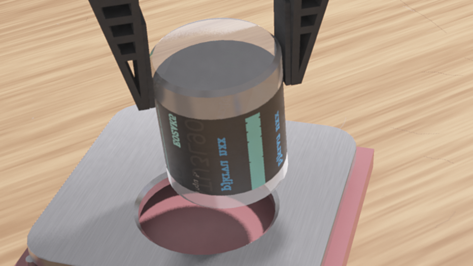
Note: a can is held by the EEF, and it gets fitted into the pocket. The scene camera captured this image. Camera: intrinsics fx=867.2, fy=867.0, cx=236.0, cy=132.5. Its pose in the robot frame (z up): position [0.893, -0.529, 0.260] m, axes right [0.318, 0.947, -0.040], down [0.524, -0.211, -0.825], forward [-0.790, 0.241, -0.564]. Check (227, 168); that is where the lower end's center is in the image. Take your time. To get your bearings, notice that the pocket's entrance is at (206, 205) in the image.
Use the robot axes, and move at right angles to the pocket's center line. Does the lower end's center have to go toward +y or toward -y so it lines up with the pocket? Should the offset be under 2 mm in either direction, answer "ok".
-y
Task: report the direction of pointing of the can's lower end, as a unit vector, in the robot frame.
[-0.09, 0.07, -0.99]
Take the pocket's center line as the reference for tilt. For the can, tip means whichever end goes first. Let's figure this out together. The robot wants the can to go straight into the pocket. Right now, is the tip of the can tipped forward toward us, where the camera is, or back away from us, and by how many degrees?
Back away from us, 6 degrees.
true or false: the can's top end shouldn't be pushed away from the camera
false
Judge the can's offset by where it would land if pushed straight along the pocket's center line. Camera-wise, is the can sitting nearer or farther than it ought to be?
farther
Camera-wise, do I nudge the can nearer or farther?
nearer
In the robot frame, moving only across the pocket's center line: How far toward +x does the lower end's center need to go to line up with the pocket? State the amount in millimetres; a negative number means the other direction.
-2
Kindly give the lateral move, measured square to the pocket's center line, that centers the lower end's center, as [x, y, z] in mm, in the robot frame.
[-1.7, -10.9, 0.0]
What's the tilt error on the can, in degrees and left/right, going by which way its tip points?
3° right
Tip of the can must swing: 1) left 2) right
1
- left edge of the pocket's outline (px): (137, 209)
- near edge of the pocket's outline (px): (208, 251)
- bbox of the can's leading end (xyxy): [172, 132, 283, 208]
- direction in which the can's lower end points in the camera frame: [0.08, 0.76, 0.65]
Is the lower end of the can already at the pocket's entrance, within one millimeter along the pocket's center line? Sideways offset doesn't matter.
no
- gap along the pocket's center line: 19 mm
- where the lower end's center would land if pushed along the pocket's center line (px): (229, 201)
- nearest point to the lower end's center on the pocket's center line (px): (204, 171)
